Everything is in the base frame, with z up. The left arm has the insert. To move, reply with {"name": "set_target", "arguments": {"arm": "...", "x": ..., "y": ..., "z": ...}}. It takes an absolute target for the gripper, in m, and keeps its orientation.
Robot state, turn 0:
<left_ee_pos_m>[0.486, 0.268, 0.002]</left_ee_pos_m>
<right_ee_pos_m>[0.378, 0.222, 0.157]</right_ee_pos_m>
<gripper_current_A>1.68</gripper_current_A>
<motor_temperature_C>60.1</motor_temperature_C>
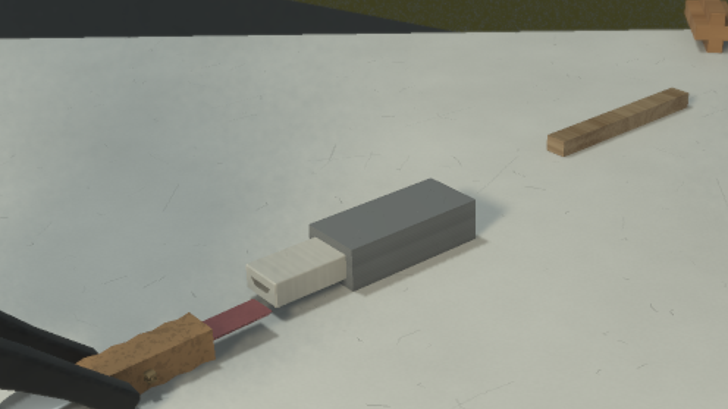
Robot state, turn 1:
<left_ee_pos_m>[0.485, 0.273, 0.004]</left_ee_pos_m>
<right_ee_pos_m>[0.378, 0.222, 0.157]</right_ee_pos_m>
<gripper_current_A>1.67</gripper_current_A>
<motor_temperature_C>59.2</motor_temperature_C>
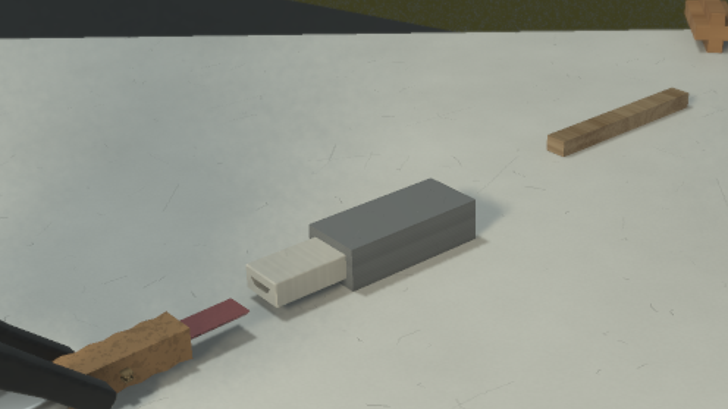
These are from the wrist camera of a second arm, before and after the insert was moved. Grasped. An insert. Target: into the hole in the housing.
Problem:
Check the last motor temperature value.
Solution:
59.2 C

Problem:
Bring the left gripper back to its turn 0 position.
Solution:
{"name": "set_target", "arguments": {"arm": "left", "x": 0.486, "y": 0.268, "z": 0.002}}

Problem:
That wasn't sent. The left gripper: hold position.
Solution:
{"name": "set_target", "arguments": {"arm": "left", "x": 0.485, "y": 0.273, "z": 0.004}}
